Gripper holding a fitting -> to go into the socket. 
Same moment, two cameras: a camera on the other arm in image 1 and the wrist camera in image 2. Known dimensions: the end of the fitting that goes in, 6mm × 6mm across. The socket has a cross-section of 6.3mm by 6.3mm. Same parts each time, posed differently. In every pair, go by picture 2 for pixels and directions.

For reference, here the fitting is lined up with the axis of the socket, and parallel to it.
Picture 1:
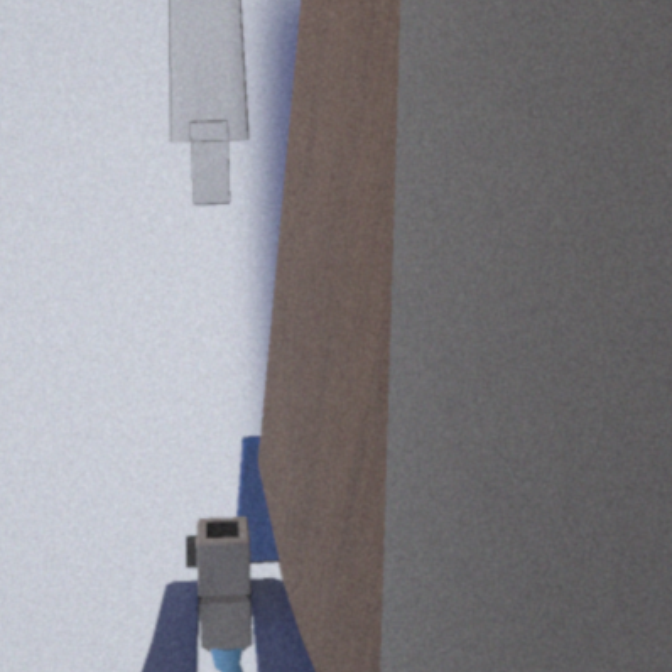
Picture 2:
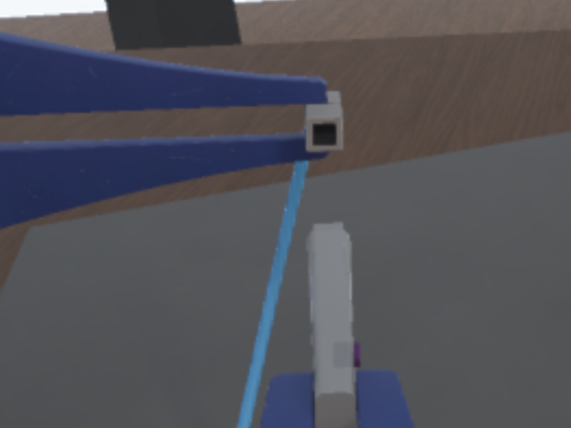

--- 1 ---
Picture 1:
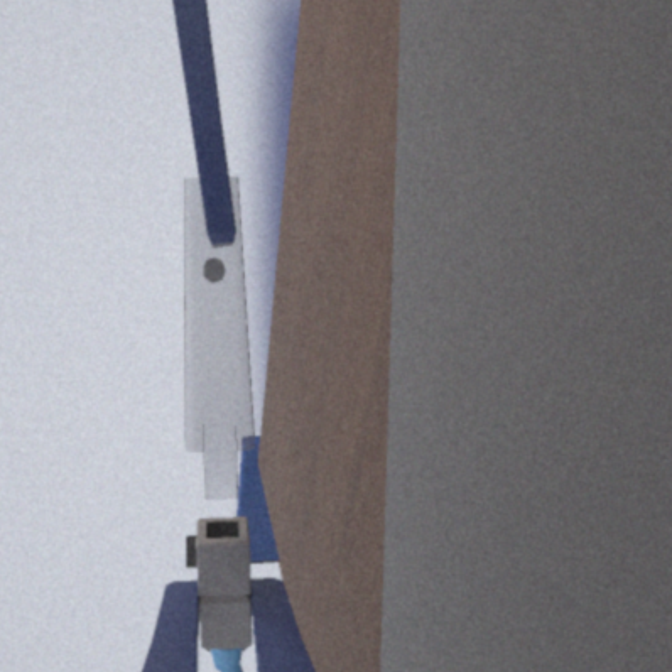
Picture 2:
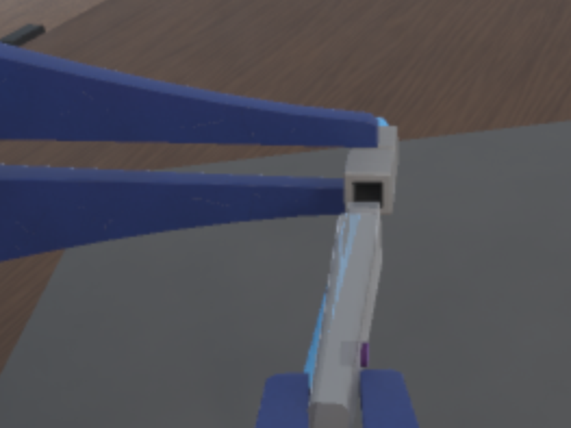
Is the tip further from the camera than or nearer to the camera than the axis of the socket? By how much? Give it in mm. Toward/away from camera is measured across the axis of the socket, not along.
0 mm
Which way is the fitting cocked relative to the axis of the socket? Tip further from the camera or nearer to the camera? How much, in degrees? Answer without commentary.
0°
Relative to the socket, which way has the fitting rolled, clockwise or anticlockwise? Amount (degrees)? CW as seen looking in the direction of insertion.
0°

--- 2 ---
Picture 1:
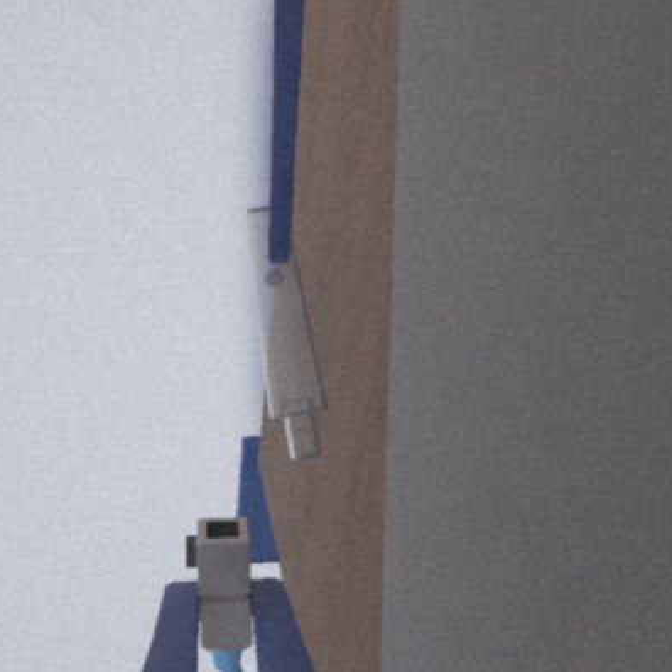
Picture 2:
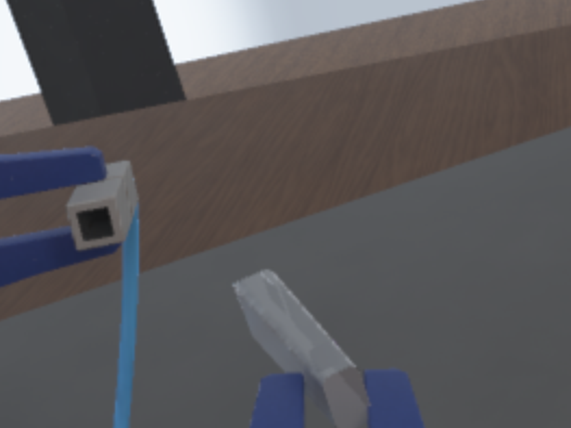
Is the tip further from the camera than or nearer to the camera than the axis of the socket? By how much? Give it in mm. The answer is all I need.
further, 8 mm
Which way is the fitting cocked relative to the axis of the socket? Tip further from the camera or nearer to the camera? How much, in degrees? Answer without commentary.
further, 13°
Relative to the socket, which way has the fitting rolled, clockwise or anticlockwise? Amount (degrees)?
anticlockwise, 7°

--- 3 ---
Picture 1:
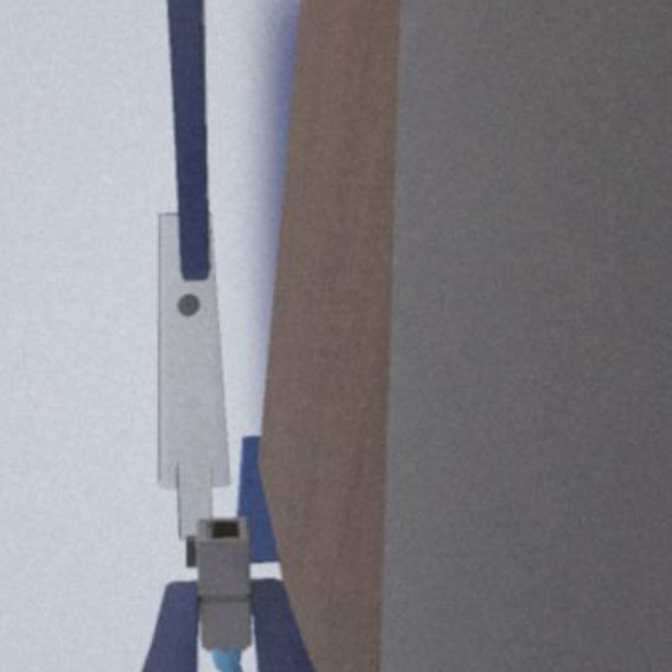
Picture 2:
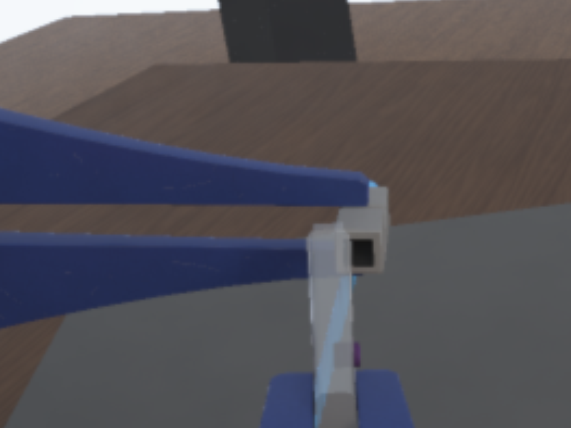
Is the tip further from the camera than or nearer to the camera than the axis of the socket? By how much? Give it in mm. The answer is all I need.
nearer, 3 mm
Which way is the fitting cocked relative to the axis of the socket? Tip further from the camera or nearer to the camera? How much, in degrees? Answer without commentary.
further, 2°
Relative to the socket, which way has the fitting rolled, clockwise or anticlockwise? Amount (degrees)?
clockwise, 1°

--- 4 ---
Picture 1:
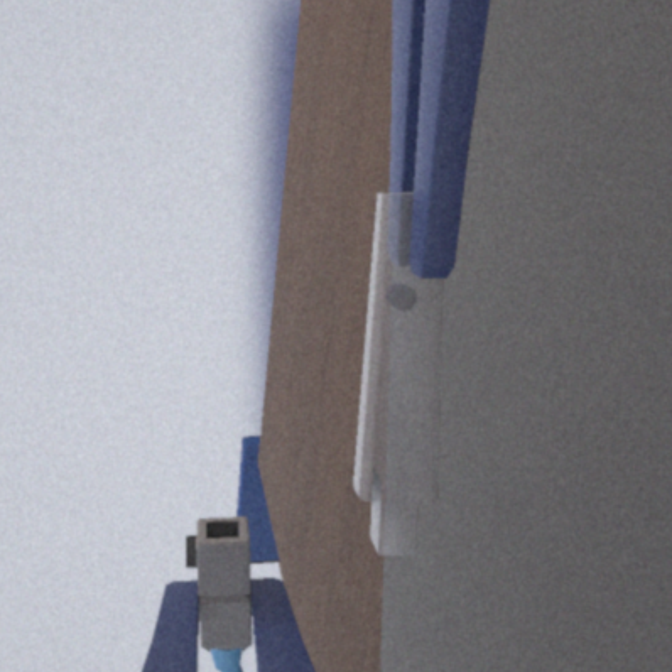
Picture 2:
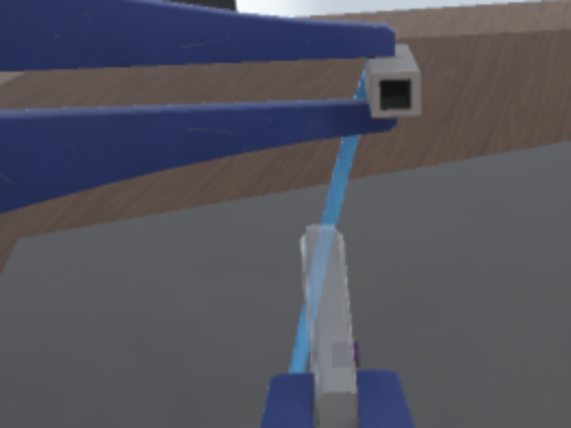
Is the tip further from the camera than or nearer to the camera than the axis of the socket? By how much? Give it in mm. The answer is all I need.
further, 26 mm
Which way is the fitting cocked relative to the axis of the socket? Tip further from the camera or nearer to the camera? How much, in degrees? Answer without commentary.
nearer, 1°
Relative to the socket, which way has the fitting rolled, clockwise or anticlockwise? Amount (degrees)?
0°

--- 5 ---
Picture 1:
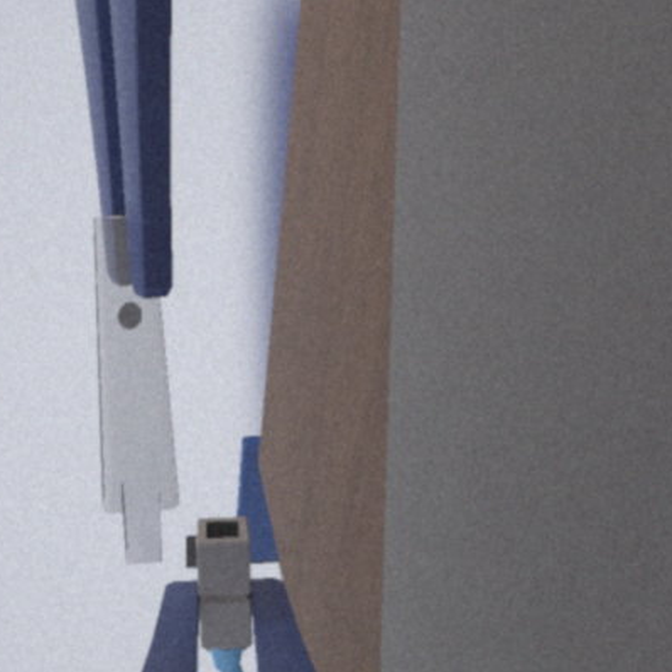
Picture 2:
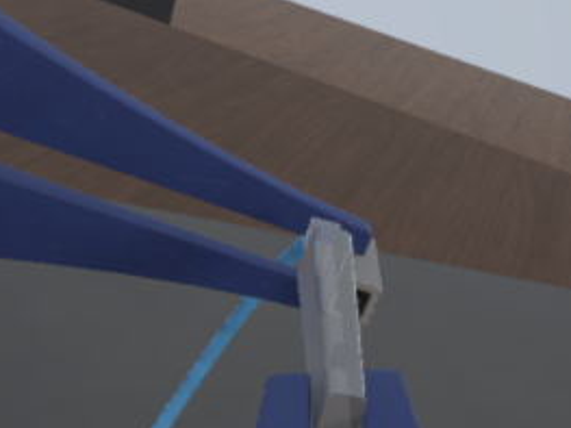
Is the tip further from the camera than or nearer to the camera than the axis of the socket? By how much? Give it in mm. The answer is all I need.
nearer, 17 mm
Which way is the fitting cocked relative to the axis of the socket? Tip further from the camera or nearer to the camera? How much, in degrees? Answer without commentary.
nearer, 1°
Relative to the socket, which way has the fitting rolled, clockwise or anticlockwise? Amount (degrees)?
anticlockwise, 5°
